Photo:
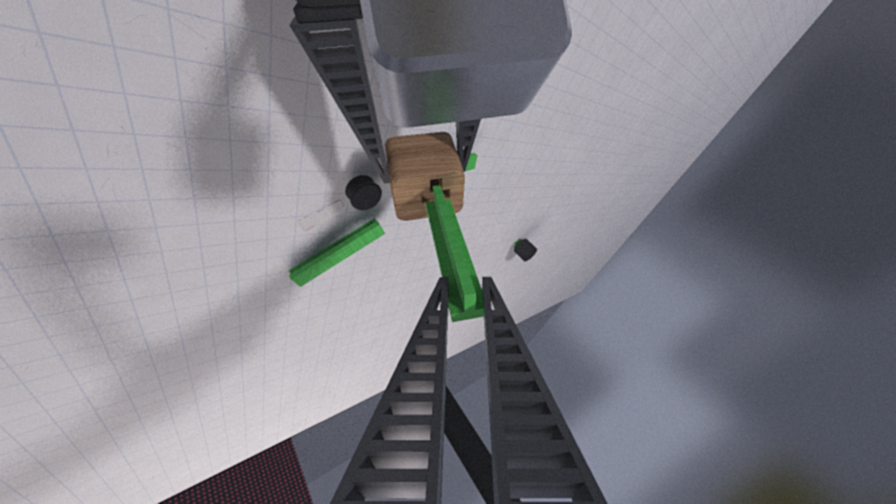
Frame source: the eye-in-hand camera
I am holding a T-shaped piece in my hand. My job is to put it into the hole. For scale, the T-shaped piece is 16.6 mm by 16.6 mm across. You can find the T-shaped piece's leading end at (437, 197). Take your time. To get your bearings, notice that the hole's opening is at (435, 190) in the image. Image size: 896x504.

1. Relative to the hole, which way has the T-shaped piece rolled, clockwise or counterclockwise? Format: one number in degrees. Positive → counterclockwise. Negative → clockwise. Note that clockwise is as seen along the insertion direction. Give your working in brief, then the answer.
Across its tip, its midline runs from (425, 198) to (450, 195)
Matched to the hole, that would run from (425, 198) to (450, 195)
So it's rolled about 0°
So: 0

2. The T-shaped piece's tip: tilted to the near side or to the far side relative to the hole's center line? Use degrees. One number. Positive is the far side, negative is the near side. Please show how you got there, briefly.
Tip at (437, 197)
50 mm back along its center line: (451, 243)
If it were straight, that would be at (453, 259)
The difference has a component of 13.3 px to the near side
At about 0.99 px/mm, that's 13.3 / 0.99 = 13.4 mm
Its back end leans asin(13.4 / 50) = 16° that way, so its tip points to the far side
So: 16
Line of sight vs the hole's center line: 45°
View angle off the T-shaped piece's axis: 31°
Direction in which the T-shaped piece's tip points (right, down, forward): [-0.20, -0.63, 0.75]
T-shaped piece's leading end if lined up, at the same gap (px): (437, 197)
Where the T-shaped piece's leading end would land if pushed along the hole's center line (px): (435, 190)
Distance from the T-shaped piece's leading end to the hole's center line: 0.0 mm
